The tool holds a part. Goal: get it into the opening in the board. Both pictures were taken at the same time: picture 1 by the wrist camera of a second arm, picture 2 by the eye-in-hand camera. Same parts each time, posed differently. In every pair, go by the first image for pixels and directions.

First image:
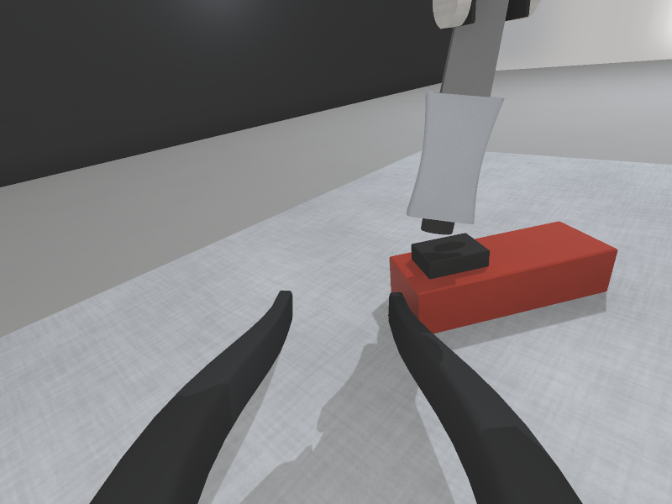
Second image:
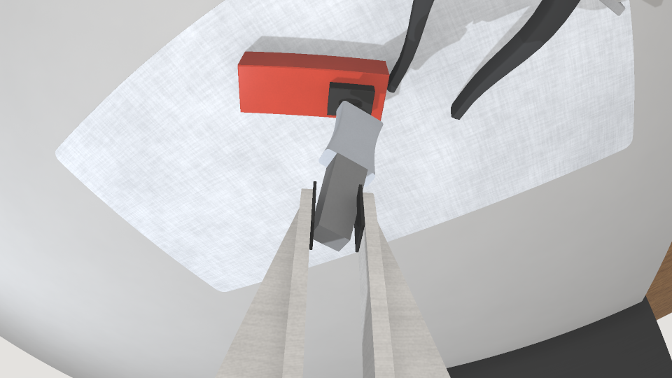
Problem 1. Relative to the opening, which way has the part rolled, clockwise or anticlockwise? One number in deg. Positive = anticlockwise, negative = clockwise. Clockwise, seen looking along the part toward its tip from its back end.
-23
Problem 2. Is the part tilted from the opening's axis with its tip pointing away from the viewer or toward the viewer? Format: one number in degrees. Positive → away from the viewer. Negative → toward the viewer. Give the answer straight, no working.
-4
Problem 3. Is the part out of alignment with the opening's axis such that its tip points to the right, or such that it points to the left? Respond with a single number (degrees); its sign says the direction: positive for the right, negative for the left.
-10
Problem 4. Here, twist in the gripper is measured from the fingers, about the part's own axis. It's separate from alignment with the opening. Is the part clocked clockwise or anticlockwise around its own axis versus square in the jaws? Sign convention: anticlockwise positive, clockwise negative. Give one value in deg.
-23
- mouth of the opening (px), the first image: (449, 246)

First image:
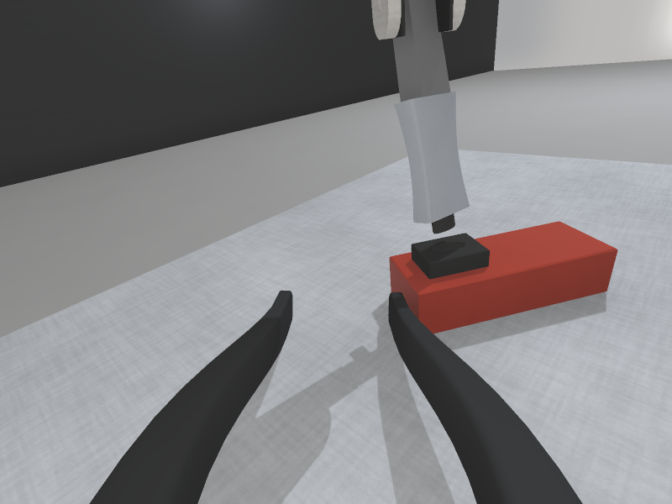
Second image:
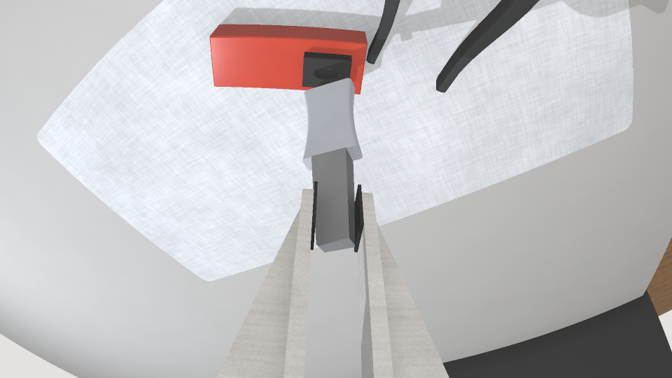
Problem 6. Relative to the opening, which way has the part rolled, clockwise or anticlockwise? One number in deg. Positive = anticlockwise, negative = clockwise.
25
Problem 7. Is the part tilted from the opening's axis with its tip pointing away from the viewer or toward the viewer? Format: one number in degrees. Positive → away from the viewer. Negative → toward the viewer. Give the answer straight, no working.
-9
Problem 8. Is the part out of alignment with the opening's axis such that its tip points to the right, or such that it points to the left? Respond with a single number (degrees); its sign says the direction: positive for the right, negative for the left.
9
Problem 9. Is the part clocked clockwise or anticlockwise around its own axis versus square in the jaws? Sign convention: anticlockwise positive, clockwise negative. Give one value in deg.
25
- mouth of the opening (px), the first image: (449, 246)

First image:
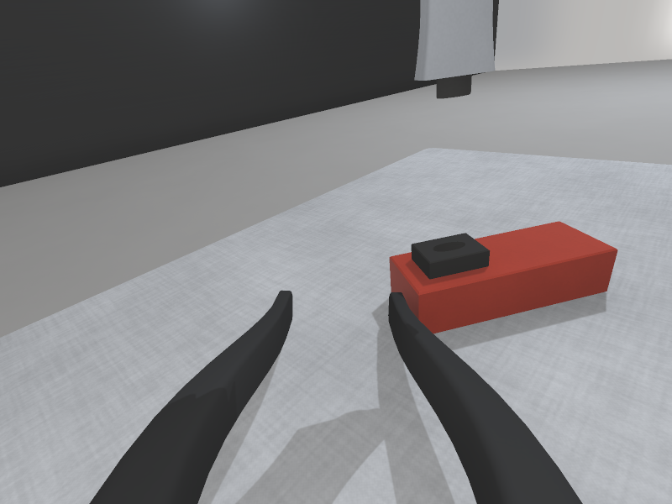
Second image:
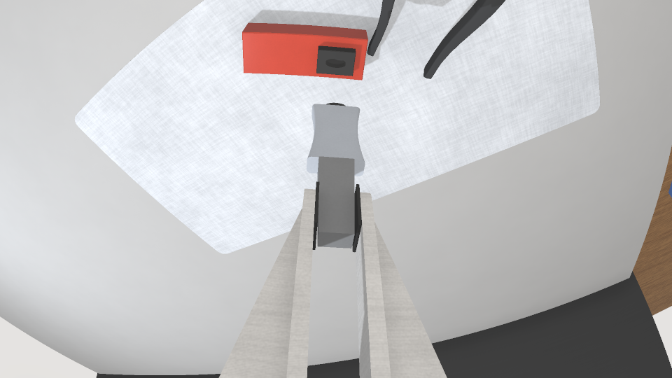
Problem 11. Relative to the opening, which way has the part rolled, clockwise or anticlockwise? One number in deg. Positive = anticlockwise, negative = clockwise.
0
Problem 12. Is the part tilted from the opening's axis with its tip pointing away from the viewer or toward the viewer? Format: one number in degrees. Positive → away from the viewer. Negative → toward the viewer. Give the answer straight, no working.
0
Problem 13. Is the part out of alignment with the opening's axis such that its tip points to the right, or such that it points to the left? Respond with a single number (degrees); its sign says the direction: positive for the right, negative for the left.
0
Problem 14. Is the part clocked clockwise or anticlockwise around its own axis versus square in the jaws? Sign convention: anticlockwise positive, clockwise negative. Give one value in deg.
0
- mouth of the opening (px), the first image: (449, 246)

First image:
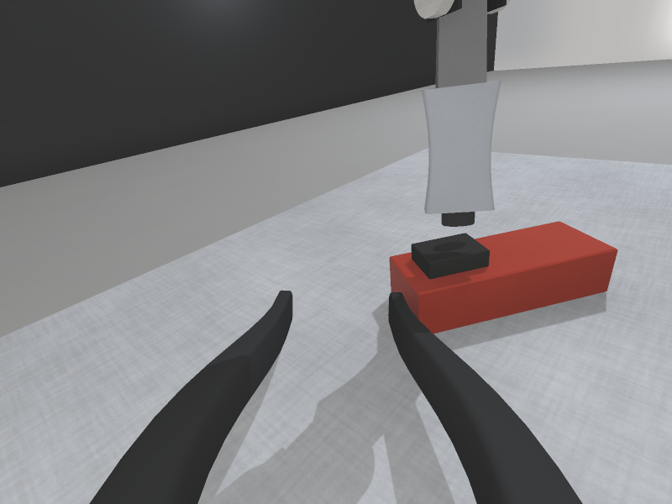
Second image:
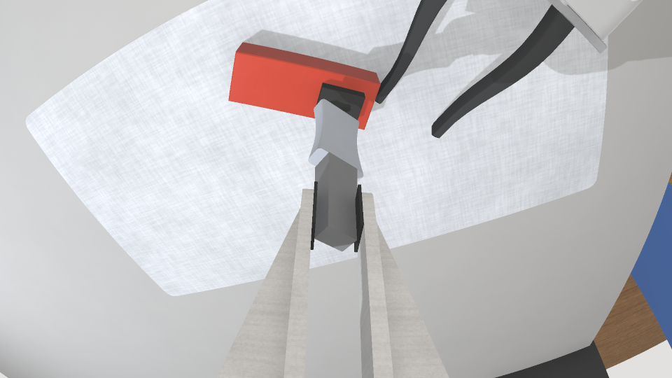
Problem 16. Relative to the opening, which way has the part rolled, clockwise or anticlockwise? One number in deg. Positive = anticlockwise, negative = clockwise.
-21
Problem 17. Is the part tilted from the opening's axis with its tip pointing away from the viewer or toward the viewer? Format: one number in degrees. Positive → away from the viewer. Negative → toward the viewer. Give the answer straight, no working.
-4
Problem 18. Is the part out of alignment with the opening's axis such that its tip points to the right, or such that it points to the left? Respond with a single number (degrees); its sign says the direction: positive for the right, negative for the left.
1
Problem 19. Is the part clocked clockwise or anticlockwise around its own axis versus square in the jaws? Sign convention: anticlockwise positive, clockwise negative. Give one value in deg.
-32
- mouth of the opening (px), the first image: (449, 246)

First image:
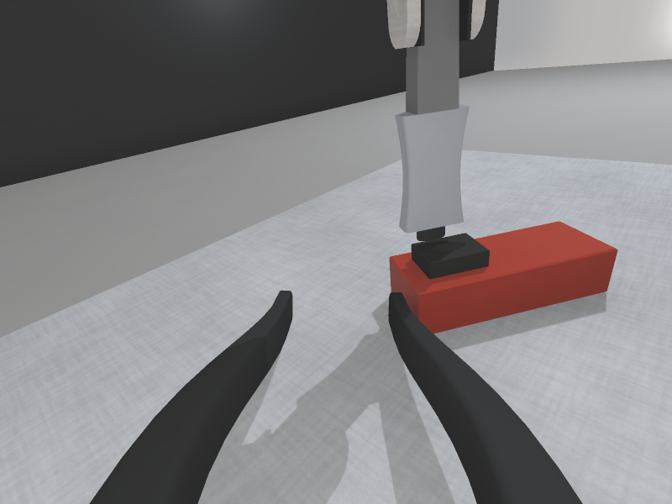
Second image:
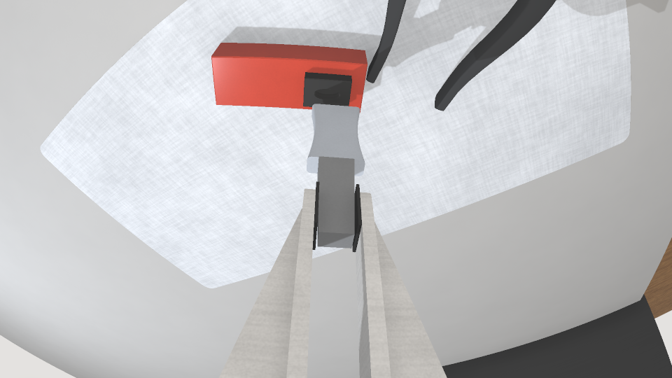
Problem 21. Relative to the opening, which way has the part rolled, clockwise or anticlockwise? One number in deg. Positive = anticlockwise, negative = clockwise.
0
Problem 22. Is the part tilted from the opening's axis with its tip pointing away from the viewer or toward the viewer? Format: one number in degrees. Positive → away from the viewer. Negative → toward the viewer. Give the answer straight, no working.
0
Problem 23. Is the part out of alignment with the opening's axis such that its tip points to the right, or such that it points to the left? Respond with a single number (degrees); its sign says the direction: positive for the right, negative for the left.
0
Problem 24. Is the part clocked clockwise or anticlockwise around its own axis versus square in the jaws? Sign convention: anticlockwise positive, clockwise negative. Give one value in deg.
0
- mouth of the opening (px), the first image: (449, 246)
